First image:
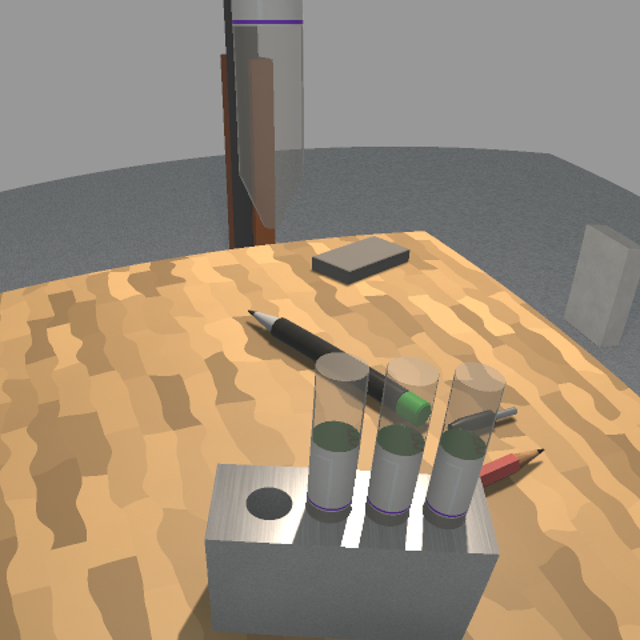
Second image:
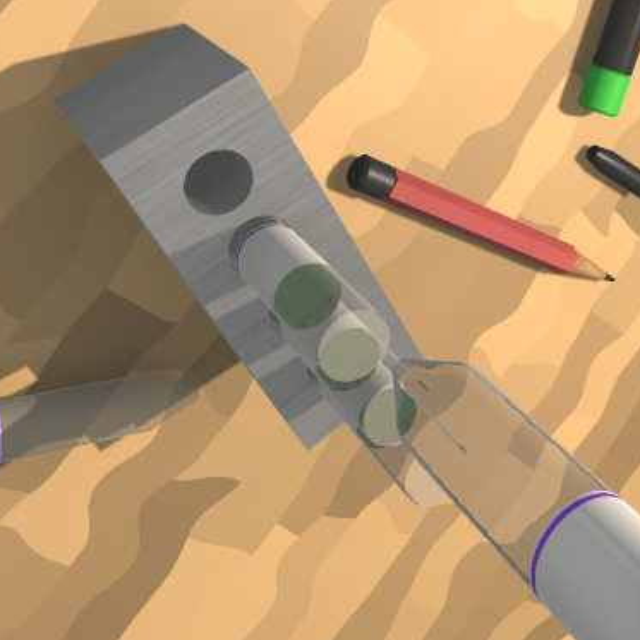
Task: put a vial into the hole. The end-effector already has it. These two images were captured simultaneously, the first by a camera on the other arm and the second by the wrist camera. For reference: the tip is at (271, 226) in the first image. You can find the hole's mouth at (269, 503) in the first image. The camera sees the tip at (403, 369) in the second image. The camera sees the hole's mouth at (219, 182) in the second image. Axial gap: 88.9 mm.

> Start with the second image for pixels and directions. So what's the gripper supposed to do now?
It's lined up and straight, so guide it straight in.
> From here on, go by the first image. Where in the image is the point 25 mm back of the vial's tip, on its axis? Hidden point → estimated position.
(270, 121)
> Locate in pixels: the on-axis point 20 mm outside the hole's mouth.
(270, 454)
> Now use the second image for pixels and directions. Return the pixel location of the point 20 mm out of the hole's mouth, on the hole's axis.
(250, 213)
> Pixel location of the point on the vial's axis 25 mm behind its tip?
(487, 454)
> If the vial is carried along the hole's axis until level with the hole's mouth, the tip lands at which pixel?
(219, 183)
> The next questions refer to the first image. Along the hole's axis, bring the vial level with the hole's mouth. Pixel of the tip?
(269, 503)
